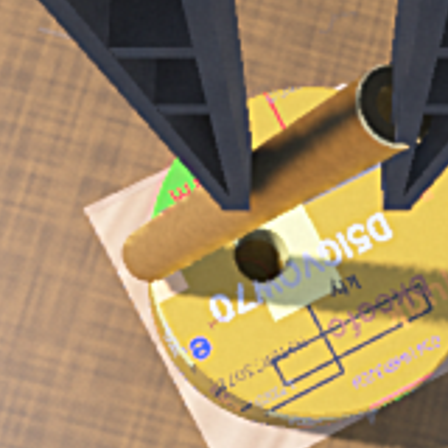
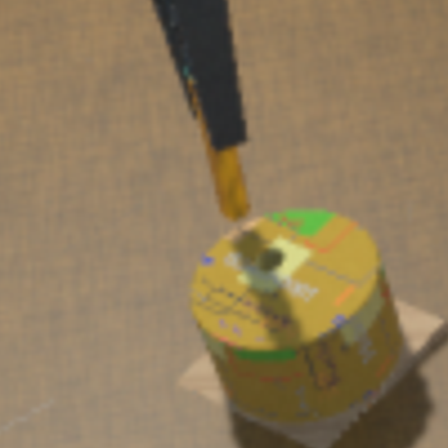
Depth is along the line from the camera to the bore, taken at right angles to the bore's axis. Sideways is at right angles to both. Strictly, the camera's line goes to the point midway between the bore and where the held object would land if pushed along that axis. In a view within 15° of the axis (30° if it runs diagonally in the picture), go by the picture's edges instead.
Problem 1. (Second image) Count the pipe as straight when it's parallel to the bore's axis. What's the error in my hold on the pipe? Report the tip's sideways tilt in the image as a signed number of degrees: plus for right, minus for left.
-3°

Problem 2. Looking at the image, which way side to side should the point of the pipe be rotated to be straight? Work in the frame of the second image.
Right

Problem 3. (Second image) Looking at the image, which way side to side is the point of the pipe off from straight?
Left

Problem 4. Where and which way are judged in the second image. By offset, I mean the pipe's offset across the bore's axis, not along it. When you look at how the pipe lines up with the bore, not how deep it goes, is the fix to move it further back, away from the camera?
No

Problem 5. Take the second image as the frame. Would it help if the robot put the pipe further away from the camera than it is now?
No

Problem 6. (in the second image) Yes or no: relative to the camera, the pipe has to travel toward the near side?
Yes

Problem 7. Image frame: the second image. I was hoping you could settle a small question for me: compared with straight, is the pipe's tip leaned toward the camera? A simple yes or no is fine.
No

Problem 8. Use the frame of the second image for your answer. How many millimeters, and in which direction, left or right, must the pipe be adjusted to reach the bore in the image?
3 mm, right

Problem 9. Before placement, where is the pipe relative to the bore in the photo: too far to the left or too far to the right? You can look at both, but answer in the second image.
It's too far to the left.

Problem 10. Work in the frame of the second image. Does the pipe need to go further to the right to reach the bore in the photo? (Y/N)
Y
